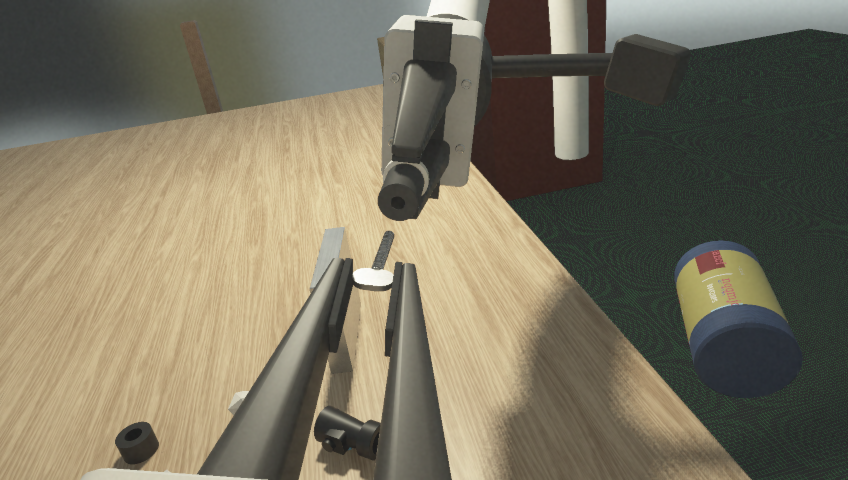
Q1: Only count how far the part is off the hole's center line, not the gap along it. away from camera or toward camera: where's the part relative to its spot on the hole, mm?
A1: away from camera, 12 mm
